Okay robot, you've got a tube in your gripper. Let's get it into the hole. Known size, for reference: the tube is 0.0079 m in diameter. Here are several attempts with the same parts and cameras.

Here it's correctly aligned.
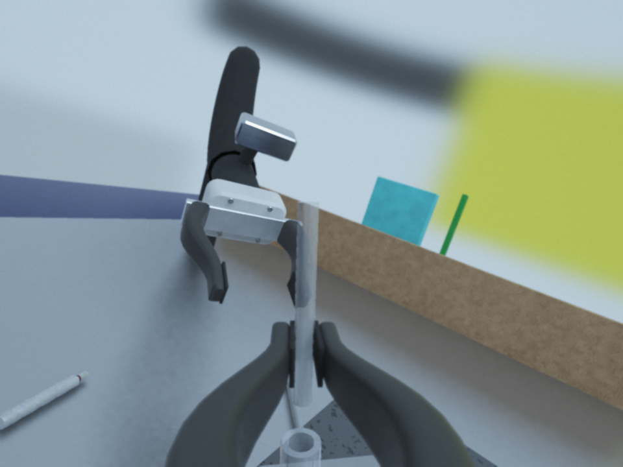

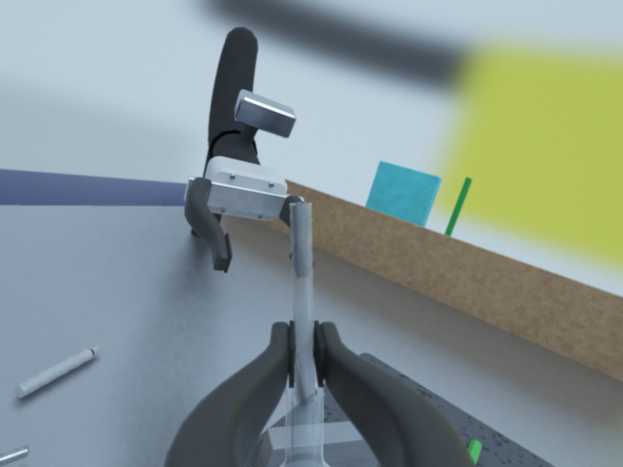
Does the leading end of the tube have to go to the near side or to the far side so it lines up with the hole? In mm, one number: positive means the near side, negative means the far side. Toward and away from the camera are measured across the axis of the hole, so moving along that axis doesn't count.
-7.2

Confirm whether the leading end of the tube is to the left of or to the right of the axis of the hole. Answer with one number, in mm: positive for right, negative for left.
0.3

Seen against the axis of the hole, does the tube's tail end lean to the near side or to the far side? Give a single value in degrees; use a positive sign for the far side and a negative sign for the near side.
-2

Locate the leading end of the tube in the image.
x=305, y=398

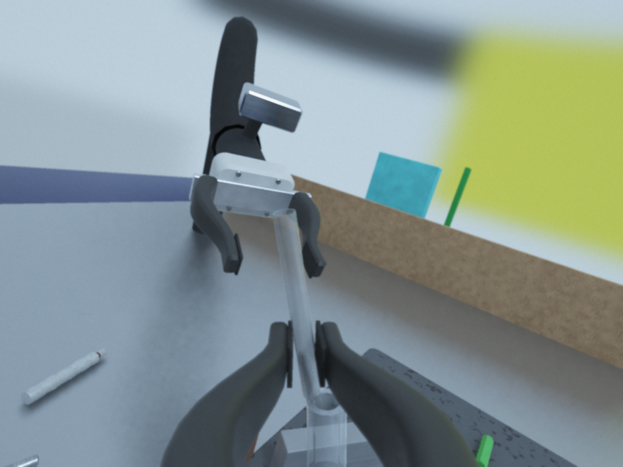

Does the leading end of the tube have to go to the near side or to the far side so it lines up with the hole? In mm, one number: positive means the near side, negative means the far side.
2.5

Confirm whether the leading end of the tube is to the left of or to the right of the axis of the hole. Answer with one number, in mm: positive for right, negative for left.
-6.1

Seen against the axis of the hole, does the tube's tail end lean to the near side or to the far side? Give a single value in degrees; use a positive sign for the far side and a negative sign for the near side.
-11

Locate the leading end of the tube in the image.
x=312, y=392

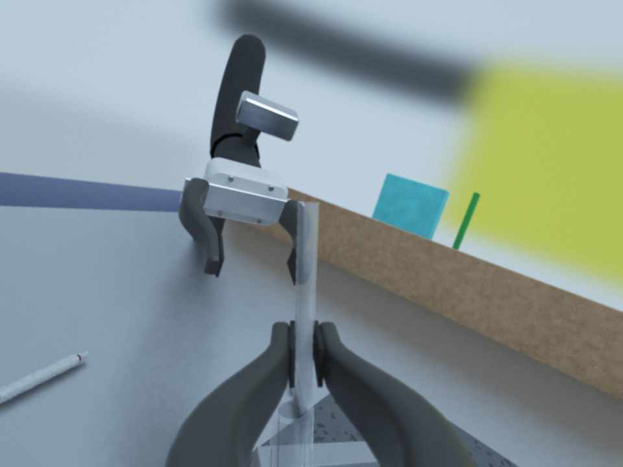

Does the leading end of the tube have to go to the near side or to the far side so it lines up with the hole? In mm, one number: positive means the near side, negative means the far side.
5.2

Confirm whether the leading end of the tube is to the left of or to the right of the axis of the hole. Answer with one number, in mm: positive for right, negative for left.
3.7

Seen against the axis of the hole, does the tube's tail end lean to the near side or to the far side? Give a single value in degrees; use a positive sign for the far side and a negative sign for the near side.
0

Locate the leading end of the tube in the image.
x=302, y=400

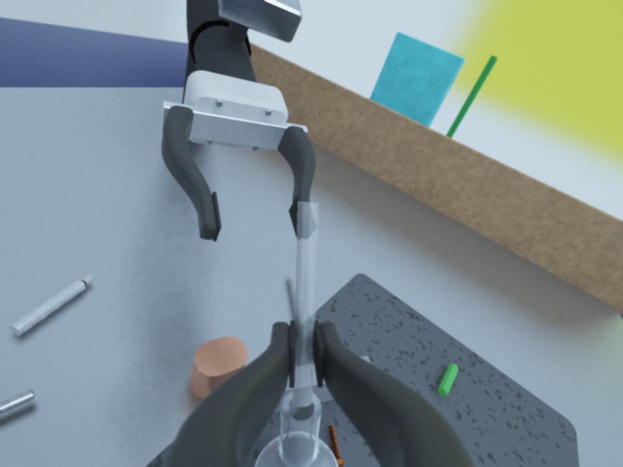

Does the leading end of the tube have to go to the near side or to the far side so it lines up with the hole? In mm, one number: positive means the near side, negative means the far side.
0.0

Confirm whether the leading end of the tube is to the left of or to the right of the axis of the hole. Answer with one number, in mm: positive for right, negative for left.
0.2

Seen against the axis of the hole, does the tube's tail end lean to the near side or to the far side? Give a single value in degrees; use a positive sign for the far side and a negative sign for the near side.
23

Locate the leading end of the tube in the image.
x=302, y=400

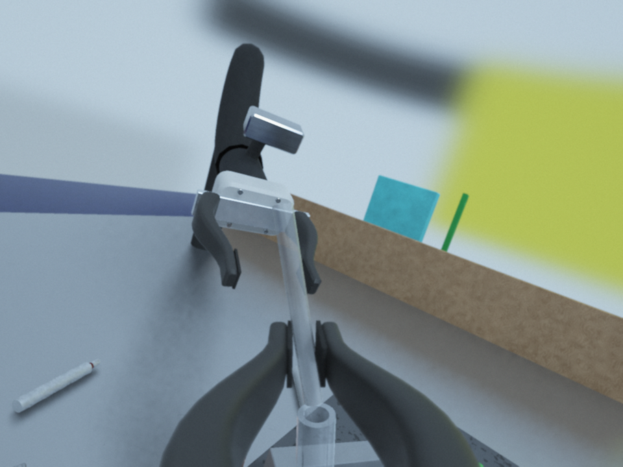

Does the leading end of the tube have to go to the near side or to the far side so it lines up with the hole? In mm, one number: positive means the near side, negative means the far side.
-6.7

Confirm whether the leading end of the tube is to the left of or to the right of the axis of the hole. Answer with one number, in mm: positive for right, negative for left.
-1.6

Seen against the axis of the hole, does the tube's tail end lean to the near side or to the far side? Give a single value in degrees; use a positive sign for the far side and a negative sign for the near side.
-1

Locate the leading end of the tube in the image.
x=313, y=399

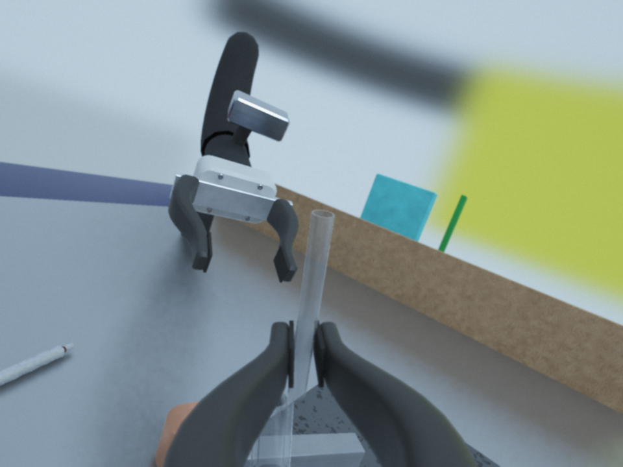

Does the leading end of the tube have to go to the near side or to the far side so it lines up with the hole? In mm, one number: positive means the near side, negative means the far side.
3.2

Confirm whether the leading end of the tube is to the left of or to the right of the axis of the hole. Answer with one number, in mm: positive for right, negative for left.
9.4

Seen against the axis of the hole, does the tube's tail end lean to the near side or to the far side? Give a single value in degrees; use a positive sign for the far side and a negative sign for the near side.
-15

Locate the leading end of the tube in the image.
x=296, y=391

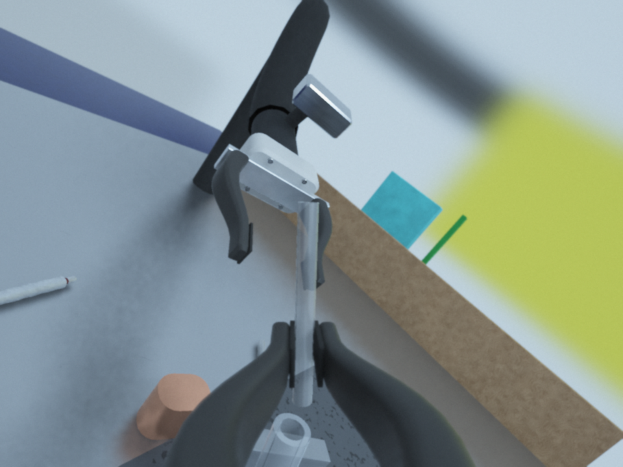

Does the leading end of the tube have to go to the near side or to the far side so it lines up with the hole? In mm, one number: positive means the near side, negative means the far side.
-1.5

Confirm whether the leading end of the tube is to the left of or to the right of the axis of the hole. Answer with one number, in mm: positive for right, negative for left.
-0.8

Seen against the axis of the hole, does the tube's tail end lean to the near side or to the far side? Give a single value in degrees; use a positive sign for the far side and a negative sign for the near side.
1

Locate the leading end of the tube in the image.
x=302, y=400
